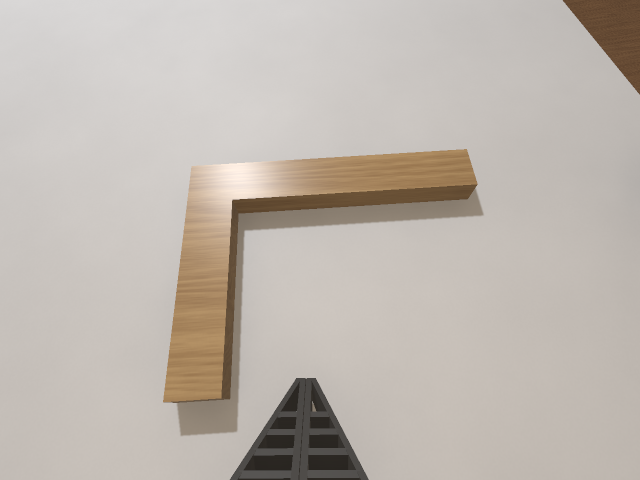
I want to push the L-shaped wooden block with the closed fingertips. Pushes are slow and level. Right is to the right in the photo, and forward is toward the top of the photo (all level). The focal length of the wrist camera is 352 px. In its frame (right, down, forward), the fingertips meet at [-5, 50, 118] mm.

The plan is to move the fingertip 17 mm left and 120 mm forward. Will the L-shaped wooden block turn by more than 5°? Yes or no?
No

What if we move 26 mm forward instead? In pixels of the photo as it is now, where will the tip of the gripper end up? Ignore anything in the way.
[307, 311]

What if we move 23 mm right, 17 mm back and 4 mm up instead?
[381, 446]

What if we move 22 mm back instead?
[305, 463]

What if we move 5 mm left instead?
[290, 387]

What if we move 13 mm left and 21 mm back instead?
[264, 459]
